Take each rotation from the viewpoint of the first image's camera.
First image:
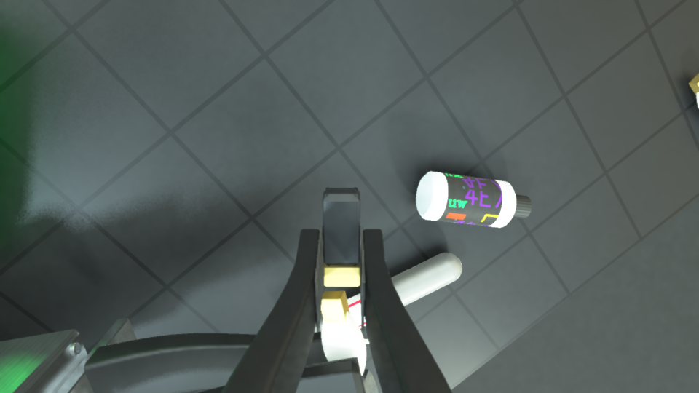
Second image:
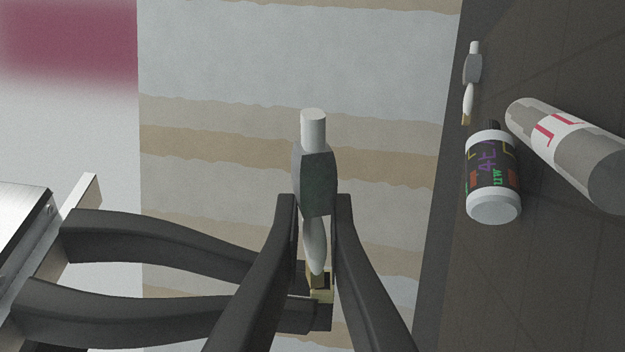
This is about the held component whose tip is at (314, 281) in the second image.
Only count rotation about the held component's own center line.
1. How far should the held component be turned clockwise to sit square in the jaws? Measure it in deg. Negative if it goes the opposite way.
-16
